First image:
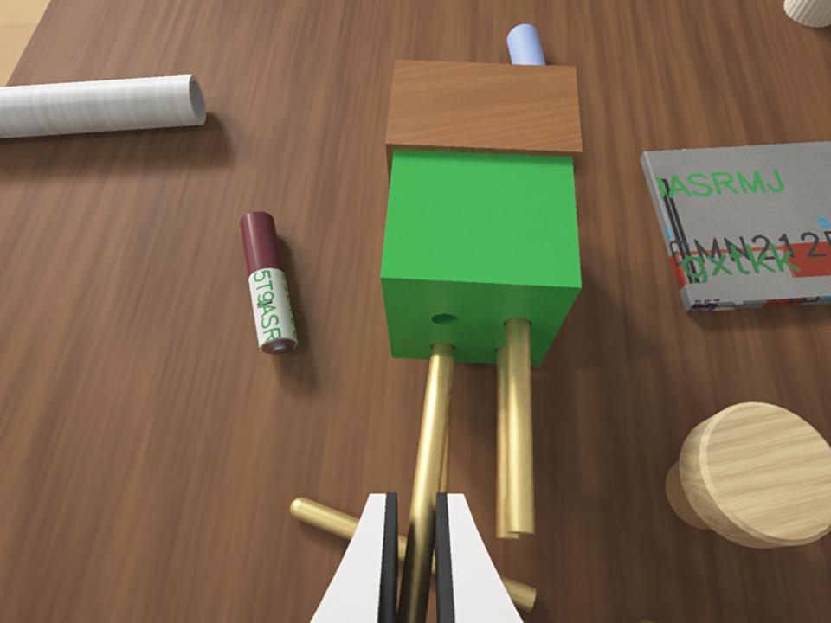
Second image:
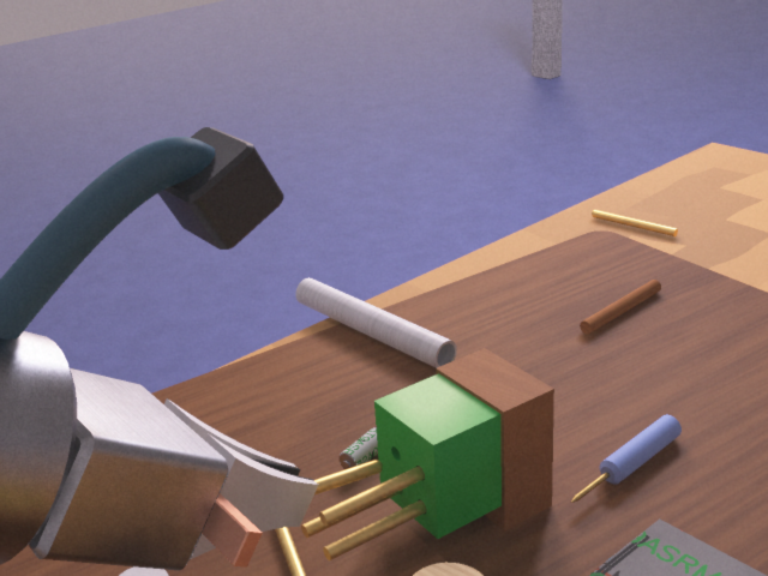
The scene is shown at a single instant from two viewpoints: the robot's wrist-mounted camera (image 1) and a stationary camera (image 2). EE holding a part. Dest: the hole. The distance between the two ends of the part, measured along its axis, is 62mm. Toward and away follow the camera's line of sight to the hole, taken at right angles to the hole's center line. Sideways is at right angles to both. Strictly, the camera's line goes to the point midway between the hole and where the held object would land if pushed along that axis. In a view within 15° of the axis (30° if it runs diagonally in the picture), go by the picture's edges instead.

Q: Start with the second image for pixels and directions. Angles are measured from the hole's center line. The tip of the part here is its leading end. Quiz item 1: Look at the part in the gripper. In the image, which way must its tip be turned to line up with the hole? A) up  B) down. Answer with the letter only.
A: A

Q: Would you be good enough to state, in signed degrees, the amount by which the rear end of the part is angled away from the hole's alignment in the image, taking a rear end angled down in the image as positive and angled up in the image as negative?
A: -6°

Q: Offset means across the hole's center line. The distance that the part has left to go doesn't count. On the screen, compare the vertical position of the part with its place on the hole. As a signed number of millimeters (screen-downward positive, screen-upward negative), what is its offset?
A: +1.7 mm

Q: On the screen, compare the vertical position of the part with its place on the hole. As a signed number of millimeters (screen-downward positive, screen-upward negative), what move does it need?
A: -1.7 mm

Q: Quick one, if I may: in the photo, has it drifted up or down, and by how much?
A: Down, 1.7 mm

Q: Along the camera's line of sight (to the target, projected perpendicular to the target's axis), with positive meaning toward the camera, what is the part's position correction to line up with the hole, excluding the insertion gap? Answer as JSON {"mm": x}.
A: {"mm": 1.5}

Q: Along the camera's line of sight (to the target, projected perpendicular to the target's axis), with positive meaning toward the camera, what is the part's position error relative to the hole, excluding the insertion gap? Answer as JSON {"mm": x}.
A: {"mm": -1.5}

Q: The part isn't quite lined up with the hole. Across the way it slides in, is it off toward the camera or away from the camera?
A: away
